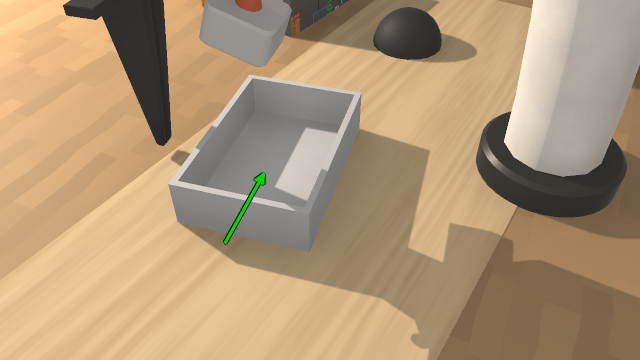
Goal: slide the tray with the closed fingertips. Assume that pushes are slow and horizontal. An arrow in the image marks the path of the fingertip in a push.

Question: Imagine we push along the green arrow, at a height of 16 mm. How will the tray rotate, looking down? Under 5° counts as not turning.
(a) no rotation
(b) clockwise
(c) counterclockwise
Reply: a
